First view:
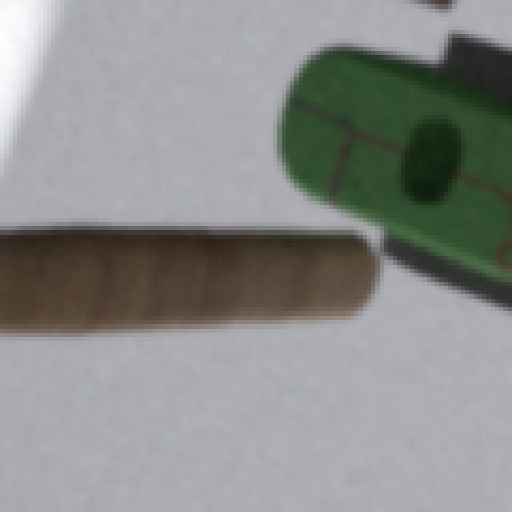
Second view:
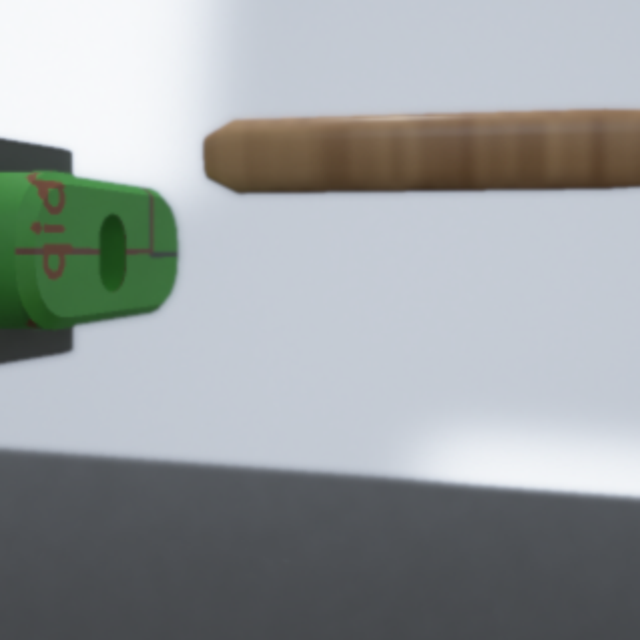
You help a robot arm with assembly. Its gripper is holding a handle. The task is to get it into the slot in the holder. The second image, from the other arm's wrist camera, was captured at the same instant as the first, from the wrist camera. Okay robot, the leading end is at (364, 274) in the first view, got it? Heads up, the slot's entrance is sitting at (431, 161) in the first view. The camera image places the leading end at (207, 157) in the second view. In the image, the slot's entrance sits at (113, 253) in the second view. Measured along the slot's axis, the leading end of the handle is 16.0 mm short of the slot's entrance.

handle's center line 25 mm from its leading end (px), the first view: (236, 277)
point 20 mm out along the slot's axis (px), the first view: (344, 153)
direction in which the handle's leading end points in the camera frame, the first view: [0.40, 0.00, 0.92]
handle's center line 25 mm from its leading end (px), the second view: (396, 153)
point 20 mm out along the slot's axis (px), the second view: (250, 253)
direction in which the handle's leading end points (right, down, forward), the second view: [-0.99, 0.00, 0.17]
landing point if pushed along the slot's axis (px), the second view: (94, 159)
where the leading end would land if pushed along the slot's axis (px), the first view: (432, 273)

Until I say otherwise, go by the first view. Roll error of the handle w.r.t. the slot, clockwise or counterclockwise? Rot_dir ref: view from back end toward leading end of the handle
counterclockwise

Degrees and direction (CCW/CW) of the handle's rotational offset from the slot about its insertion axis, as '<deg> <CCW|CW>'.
8 CCW

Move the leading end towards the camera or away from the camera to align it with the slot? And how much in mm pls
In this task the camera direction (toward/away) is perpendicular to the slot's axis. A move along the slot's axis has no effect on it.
1 mm away

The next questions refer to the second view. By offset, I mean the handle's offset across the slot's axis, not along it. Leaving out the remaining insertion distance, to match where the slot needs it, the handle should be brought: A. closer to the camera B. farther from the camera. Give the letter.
B

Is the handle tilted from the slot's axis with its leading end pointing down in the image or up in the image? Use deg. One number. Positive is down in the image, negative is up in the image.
0
